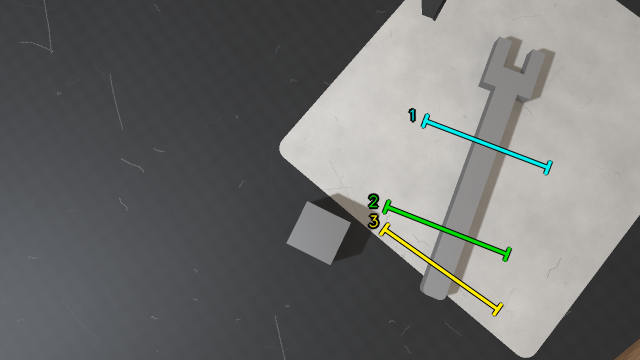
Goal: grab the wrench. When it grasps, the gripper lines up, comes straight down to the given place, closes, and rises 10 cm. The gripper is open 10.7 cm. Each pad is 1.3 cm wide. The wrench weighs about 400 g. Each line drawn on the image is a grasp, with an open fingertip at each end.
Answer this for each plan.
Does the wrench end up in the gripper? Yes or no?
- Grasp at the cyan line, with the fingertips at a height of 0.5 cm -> Yes
